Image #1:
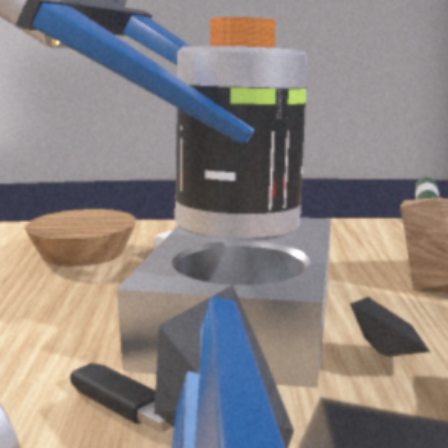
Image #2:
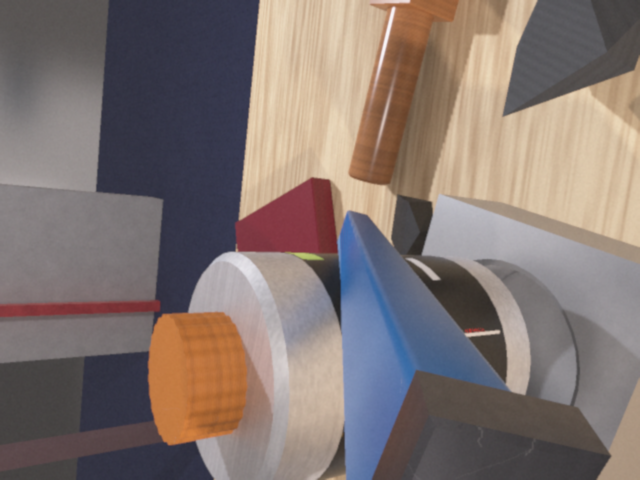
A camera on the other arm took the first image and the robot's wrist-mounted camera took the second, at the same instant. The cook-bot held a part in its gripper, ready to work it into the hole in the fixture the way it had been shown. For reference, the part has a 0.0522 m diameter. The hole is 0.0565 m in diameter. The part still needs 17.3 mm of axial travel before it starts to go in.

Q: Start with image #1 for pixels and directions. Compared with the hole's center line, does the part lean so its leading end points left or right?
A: left
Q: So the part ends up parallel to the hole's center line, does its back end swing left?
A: yes
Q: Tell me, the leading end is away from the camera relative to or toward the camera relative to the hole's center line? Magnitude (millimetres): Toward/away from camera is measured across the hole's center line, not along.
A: toward, 4.9 mm
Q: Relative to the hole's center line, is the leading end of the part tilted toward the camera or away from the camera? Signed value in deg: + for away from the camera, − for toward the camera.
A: -1
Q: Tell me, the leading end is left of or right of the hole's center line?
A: left
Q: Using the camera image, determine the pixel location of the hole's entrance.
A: (241, 260)
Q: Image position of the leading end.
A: (237, 225)
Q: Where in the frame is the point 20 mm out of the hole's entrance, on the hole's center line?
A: (241, 216)
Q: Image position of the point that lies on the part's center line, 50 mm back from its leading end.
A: (240, 106)
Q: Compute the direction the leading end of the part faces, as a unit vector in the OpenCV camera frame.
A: [-0.02, 0.96, 0.29]
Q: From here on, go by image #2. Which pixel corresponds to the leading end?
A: (456, 345)
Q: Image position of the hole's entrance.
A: (486, 354)
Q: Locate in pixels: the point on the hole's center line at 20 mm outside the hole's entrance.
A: (443, 359)
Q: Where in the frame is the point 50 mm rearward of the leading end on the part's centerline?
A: (313, 361)
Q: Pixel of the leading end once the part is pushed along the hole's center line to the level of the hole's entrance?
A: (493, 341)
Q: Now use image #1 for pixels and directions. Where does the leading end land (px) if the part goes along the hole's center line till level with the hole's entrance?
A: (237, 264)
